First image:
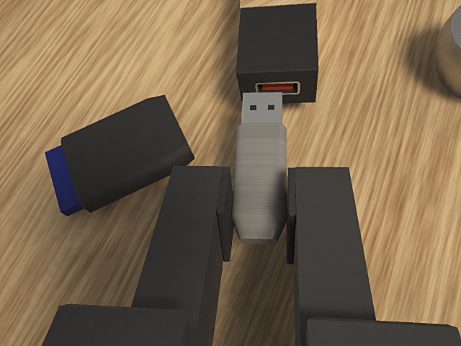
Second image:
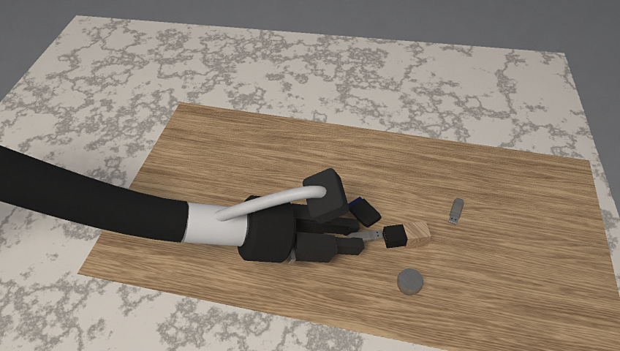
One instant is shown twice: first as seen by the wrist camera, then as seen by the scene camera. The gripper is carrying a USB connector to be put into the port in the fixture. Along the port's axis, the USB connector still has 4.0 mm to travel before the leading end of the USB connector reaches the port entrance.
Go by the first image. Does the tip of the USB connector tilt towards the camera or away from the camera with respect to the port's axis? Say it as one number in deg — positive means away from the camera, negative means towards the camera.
0

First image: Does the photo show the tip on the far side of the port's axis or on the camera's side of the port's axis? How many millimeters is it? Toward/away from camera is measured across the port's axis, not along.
1.3 mm to the camera's side

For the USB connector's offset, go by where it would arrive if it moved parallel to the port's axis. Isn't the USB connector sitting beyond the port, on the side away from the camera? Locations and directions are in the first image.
No

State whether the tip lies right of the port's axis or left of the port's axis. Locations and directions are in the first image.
Left

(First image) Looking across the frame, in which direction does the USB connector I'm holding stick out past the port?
To the left.

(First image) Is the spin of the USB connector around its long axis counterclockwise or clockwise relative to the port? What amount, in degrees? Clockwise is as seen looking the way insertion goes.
2 deg clockwise

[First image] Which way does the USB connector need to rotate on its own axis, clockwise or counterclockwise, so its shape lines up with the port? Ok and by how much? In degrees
2 deg counterclockwise

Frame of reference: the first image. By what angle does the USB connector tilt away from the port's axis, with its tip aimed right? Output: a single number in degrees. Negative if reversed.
0

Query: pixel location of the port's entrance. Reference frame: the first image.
x=277, y=88

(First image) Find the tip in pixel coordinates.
x=262, y=96

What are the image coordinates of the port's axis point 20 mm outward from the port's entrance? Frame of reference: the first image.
x=276, y=144

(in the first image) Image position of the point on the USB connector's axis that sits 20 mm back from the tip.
x=261, y=153

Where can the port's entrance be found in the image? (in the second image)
x=385, y=237

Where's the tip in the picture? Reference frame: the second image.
x=381, y=234

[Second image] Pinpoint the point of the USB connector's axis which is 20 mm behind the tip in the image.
x=367, y=236

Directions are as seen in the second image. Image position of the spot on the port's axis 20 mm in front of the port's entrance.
x=370, y=239

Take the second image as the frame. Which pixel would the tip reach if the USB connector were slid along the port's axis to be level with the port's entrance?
x=384, y=234

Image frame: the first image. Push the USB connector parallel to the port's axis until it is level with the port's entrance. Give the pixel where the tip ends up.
x=263, y=85
